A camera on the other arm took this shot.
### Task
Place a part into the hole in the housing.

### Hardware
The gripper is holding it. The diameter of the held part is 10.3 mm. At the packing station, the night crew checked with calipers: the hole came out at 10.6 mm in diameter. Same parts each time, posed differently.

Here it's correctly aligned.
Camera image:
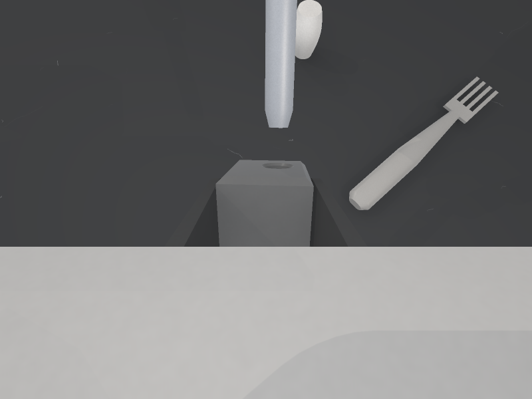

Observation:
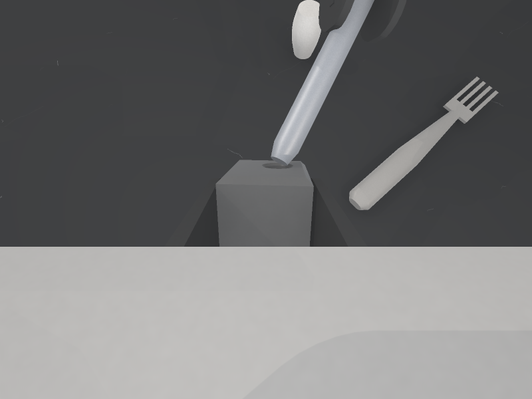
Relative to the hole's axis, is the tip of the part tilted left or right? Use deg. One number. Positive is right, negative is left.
-25

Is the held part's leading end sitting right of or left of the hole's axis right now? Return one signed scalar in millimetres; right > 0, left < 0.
0.5
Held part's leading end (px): (279, 161)
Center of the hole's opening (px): (277, 165)

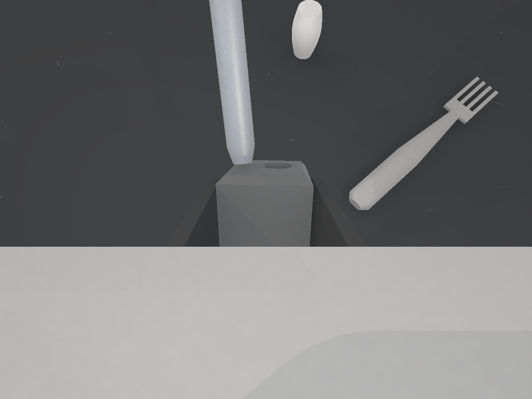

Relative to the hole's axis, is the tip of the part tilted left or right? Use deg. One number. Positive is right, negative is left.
5

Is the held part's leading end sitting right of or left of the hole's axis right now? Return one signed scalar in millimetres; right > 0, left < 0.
-13.4
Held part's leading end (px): (242, 163)
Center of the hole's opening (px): (277, 165)

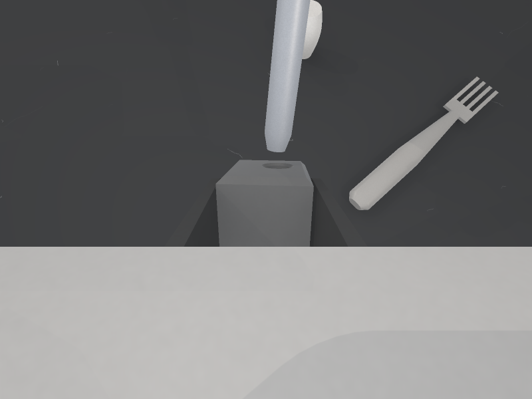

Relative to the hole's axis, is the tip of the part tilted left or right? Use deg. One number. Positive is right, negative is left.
-5

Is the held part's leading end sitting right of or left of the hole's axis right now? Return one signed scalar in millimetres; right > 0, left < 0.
-0.8
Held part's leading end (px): (276, 149)
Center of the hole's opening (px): (277, 165)

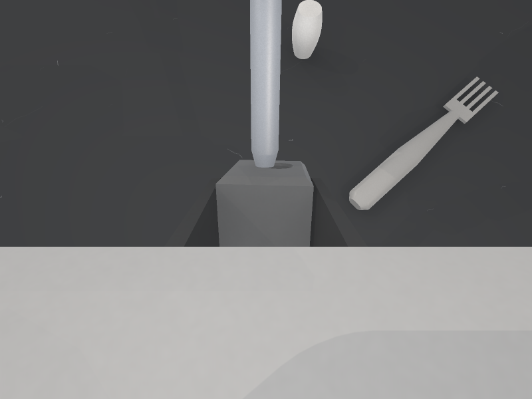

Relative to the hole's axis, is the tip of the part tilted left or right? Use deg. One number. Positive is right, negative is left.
0

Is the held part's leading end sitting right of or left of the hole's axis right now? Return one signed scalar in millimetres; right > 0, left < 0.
-5.0
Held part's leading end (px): (264, 165)
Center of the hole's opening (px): (277, 165)

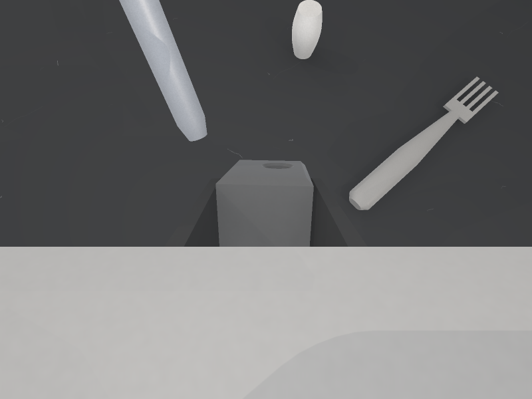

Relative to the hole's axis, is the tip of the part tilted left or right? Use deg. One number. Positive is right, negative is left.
17

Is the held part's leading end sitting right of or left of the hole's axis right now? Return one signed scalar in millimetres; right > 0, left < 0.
-30.0
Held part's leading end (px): (198, 137)
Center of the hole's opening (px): (277, 165)

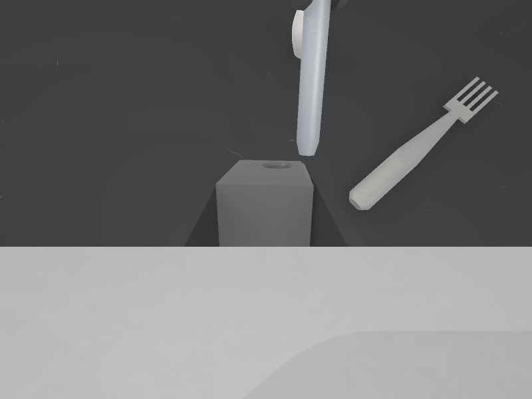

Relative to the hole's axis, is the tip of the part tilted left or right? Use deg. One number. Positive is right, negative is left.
-1

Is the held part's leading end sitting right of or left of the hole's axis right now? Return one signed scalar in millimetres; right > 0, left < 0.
12.2
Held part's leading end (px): (306, 154)
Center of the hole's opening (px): (277, 165)

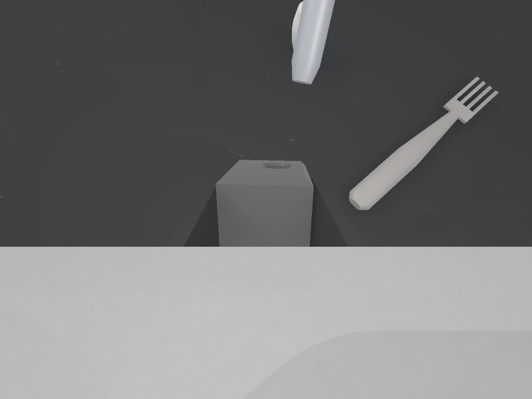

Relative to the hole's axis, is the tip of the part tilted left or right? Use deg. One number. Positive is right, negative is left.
-10

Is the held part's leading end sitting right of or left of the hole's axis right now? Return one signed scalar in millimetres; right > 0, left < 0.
8.1
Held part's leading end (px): (301, 82)
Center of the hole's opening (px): (277, 165)
